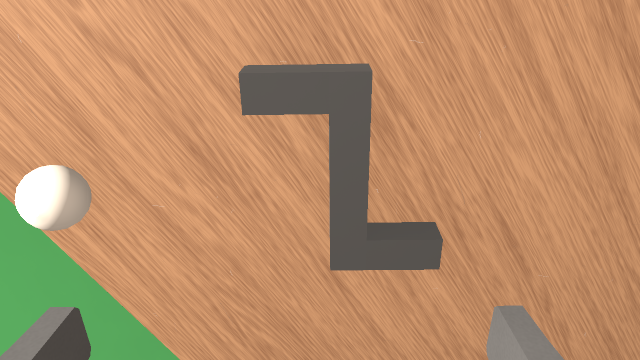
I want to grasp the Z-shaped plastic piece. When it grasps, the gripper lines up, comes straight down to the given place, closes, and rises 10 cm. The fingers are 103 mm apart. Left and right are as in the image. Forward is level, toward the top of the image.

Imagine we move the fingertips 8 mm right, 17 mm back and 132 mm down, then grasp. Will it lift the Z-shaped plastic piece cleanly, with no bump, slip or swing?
Yes.

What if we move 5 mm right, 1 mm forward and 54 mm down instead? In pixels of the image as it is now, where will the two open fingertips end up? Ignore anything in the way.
[171, 216] and [454, 214]

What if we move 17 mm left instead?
[18, 328] and [421, 327]

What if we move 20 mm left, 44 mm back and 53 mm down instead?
[124, 316] and [378, 315]

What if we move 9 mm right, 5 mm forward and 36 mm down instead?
[164, 236] and [484, 234]

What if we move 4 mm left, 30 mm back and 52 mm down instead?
[156, 288] and [421, 287]

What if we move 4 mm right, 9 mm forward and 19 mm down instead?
[126, 256] and [487, 254]
